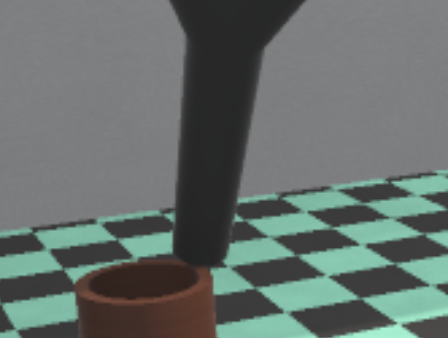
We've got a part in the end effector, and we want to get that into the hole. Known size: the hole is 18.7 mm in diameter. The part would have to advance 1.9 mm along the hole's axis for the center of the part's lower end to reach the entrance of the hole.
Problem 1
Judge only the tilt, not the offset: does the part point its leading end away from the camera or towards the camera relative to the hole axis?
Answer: away
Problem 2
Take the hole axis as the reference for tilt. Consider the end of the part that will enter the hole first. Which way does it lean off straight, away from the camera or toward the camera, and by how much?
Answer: Away from the camera, 19.4°
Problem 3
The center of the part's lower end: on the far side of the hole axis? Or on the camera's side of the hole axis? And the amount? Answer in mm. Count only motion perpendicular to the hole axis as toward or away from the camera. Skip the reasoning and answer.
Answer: far side, 9.2 mm
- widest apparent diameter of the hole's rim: 112 px
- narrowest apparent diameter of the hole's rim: 35 px
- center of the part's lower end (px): (200, 249)
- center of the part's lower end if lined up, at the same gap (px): (142, 269)
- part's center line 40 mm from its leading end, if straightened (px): (182, 13)
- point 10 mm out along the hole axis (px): (138, 223)
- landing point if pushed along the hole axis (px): (200, 259)
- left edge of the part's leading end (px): (172, 248)
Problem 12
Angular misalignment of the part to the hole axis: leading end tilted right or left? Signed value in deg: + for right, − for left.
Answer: -8.6
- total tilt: 21.1 degrees
